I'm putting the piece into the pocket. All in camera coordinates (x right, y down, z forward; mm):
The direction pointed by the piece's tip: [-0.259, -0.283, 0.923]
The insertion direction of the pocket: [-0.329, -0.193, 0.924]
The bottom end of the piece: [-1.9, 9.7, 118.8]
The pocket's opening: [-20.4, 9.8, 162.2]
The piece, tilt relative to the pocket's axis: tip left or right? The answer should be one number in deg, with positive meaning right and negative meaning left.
4
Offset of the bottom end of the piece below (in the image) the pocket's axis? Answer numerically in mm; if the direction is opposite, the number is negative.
-9.0
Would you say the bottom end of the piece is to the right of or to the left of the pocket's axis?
Right
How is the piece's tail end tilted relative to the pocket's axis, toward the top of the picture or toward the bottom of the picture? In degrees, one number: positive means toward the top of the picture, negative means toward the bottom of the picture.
-5
